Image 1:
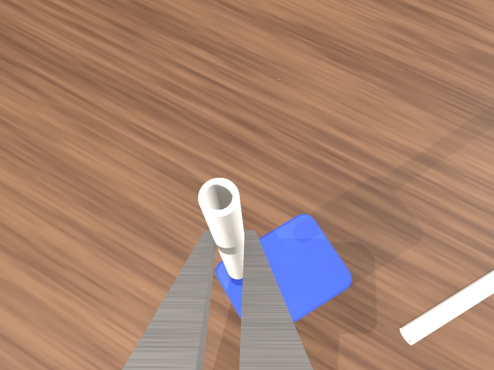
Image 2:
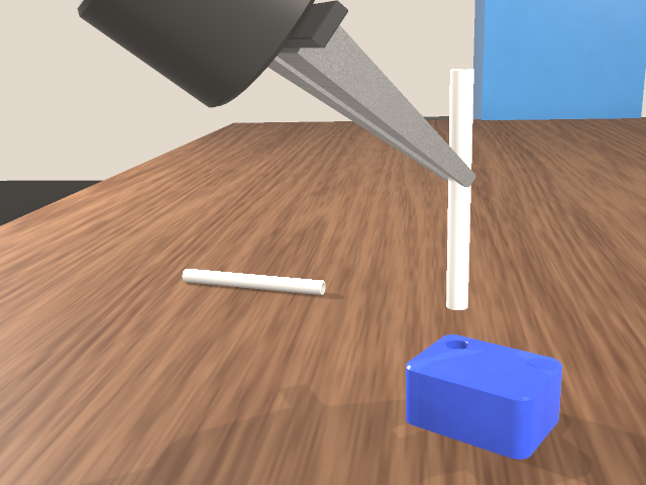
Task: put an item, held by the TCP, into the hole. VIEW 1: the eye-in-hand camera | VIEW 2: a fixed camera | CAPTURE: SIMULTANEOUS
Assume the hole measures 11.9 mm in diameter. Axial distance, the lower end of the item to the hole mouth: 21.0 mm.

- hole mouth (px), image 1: (239, 274)
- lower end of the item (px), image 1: (237, 268)
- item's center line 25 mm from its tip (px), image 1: (235, 259)
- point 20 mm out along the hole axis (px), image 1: (238, 268)
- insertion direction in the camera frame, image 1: [0.02, 0.33, 0.94]
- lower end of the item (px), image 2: (457, 306)
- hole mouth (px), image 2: (456, 344)
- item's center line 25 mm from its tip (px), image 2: (458, 259)
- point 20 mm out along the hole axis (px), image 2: (457, 308)
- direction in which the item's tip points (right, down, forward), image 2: [0.03, 0.96, 0.28]
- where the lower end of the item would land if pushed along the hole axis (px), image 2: (456, 344)
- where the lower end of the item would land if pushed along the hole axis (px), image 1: (239, 274)
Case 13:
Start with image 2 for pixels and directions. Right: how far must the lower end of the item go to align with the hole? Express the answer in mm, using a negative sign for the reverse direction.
0.3
